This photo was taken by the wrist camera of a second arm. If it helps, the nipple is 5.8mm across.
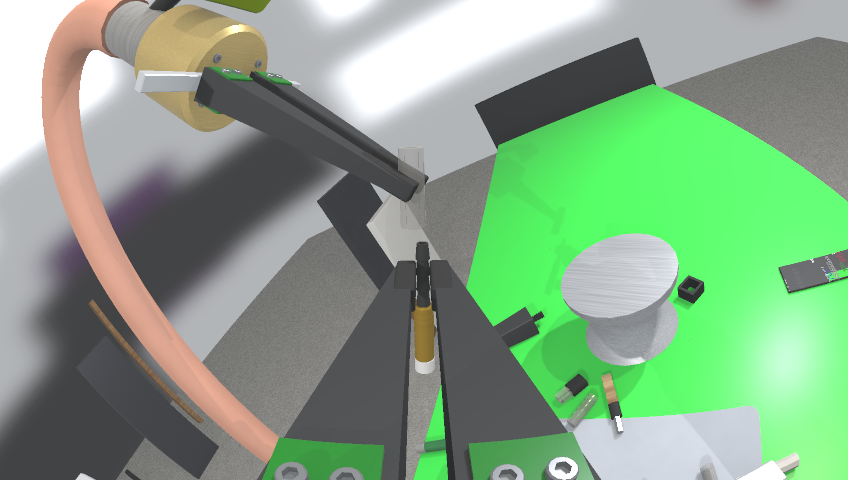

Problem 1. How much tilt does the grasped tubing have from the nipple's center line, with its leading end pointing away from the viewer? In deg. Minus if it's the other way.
1

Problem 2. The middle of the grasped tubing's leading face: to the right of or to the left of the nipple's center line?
left

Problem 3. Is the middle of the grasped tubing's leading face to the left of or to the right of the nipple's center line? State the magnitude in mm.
3.7 mm left

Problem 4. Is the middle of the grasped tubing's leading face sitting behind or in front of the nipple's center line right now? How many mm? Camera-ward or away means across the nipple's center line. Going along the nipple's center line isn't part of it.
23.9 mm behind

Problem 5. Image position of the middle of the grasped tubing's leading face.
(413, 226)

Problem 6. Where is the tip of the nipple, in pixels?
(422, 243)

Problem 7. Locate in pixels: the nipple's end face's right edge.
(428, 243)

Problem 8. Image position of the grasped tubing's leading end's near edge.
(413, 229)

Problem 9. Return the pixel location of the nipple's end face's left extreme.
(416, 243)

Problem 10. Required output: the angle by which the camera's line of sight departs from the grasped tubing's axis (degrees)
73

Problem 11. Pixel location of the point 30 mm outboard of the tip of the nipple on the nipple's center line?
(420, 166)

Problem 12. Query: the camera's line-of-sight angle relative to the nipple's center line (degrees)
71

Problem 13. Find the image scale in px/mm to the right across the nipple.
2.5

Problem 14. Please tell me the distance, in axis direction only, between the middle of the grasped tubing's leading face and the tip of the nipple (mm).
0.2

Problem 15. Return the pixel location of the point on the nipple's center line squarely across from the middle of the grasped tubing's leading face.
(422, 242)

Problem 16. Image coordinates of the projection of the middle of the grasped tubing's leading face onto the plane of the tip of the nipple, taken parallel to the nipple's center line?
(413, 226)
